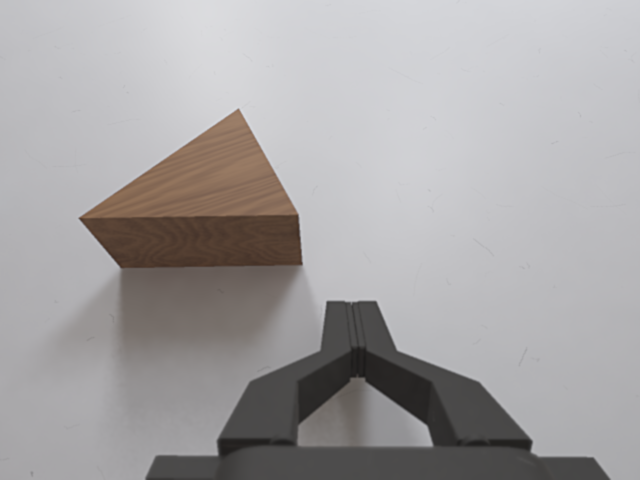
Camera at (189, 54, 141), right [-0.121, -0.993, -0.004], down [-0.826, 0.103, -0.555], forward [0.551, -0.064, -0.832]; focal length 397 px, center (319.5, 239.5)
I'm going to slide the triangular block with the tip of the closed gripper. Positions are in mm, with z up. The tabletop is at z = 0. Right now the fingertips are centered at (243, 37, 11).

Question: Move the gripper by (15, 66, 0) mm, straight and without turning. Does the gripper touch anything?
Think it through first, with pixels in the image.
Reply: Path of the gripper's tip: (351, 314) to (163, 297)
Height above the table: 11 mm to 11 mm
Nothing is in the way.
Answer: No.
